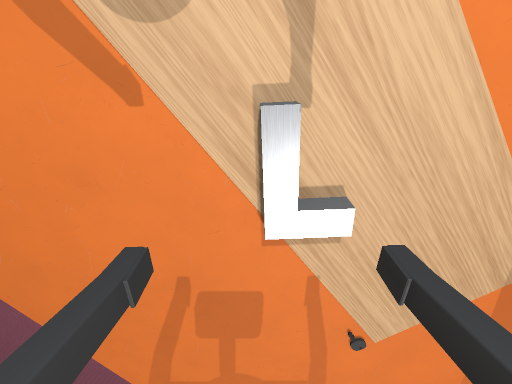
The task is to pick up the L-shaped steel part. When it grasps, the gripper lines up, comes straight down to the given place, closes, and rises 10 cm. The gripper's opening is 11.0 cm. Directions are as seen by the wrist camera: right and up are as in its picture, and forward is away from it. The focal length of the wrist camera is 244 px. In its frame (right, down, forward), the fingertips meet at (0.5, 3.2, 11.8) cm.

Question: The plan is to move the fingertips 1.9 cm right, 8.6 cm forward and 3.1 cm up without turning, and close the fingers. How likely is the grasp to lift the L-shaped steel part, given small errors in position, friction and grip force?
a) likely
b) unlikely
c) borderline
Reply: c

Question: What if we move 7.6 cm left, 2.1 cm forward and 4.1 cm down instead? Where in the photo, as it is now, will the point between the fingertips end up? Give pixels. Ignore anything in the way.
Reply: (131, 320)

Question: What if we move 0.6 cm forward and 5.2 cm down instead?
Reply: (265, 357)

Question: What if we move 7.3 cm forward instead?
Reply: (261, 233)

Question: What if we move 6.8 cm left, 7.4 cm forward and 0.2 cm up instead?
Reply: (176, 230)

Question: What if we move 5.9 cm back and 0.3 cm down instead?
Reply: (274, 337)

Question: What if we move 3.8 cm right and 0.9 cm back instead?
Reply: (351, 263)

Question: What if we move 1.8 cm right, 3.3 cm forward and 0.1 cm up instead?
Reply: (293, 242)

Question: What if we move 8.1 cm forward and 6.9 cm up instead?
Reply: (261, 146)
